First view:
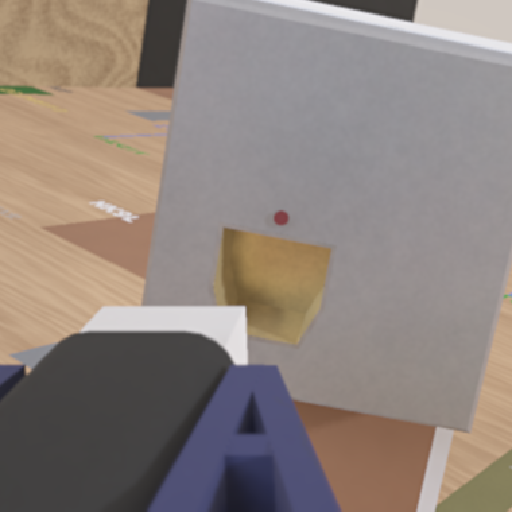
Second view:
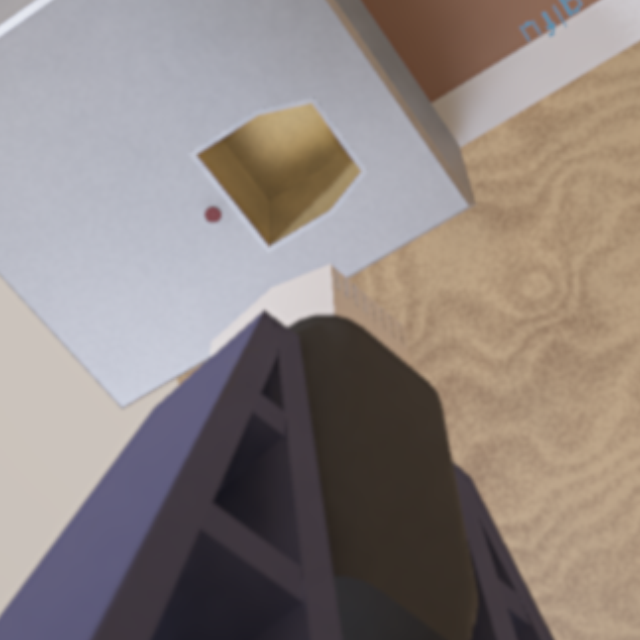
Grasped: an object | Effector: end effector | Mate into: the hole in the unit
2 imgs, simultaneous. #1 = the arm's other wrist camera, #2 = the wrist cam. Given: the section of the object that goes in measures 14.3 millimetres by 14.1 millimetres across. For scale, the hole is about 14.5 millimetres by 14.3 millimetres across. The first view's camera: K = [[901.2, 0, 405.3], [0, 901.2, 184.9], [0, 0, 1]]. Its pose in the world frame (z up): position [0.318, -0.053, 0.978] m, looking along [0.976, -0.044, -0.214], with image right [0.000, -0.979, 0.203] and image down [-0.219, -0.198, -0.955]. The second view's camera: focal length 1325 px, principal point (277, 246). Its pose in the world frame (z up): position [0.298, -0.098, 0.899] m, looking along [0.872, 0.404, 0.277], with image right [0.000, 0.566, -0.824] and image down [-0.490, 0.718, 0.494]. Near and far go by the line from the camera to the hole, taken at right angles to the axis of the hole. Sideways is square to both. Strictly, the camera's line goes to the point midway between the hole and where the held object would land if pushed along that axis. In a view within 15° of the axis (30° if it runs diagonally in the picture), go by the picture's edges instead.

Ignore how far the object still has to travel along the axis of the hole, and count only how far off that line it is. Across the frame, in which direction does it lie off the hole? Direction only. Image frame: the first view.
left
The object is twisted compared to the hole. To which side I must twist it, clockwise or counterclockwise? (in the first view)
Clockwise
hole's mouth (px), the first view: (268, 288)
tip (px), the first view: (178, 370)
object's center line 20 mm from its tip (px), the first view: (117, 474)
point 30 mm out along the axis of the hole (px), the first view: (224, 385)
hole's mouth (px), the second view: (284, 170)
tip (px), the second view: (315, 339)
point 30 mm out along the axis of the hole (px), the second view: (285, 310)
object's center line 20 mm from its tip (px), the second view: (321, 472)
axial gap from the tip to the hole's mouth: 29 mm
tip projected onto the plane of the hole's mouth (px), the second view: (309, 202)
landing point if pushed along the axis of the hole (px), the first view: (231, 281)
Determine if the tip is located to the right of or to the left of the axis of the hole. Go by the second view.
right
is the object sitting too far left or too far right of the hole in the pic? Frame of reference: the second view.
too far right
